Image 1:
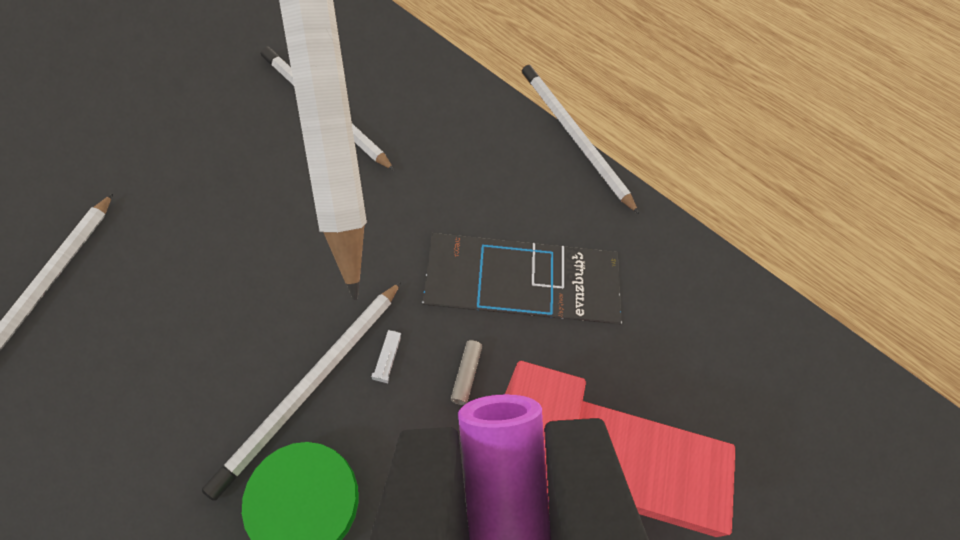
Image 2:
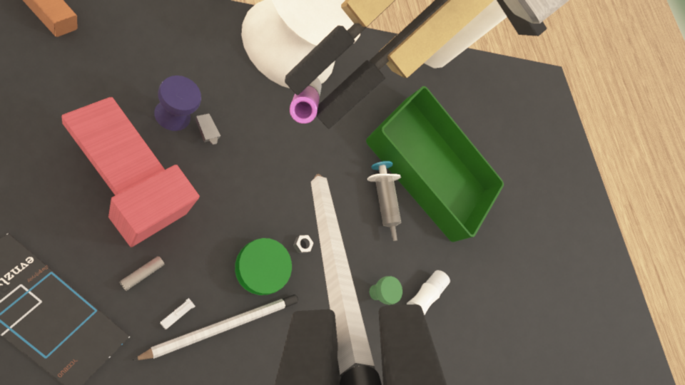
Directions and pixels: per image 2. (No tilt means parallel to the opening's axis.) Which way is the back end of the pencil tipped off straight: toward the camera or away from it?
The back end is tipped toward the camera.

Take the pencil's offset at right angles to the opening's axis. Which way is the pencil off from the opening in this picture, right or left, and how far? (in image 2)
Right, 12.9 mm

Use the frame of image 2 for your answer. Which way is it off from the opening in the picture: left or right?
Right

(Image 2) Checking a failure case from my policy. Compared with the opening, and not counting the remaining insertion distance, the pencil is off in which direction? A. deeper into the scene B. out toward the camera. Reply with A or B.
A

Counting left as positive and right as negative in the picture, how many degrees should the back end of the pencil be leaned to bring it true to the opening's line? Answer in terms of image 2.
6°

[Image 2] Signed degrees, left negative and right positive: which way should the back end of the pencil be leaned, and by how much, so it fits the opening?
-6°

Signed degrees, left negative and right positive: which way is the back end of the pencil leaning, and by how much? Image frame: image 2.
+6°
